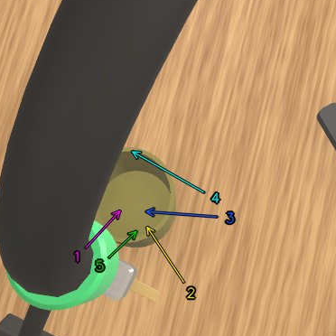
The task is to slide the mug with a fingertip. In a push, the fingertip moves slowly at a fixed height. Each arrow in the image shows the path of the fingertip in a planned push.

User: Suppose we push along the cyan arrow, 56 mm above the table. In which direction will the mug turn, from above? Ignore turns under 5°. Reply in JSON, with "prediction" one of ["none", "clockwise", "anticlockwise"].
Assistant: {"prediction": "anticlockwise"}
